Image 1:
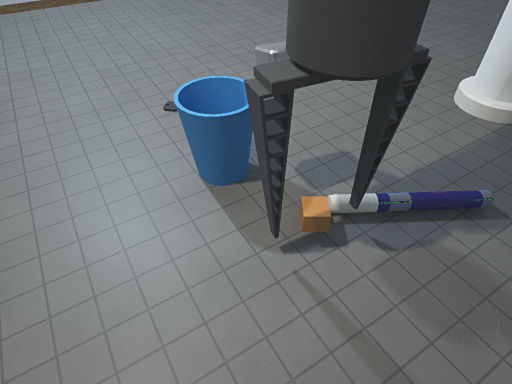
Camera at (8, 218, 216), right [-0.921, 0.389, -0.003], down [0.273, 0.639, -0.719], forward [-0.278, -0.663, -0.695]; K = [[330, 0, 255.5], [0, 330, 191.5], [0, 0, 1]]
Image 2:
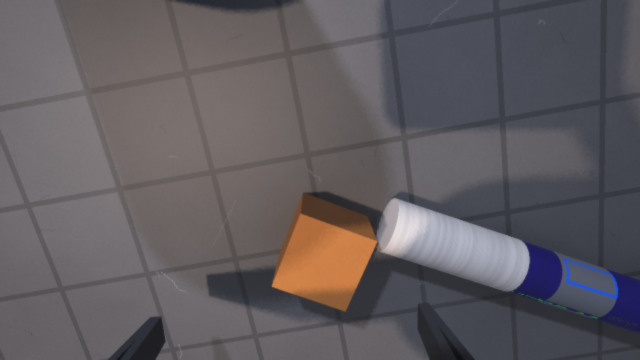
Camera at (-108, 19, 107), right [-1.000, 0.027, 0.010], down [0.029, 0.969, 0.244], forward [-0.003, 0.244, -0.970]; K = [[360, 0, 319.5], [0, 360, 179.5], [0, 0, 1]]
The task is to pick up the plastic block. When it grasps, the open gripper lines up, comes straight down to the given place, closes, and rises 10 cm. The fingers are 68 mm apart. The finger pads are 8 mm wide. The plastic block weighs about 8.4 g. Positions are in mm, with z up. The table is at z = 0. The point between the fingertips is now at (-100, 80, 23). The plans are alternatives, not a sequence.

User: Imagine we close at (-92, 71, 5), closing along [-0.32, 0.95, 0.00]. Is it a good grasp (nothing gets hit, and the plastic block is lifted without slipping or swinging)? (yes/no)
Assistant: no

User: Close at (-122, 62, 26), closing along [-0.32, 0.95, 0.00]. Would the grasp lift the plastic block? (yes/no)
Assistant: no

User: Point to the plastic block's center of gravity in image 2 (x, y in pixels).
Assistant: (323, 248)

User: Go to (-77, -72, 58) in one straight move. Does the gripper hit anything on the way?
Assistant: Yes.
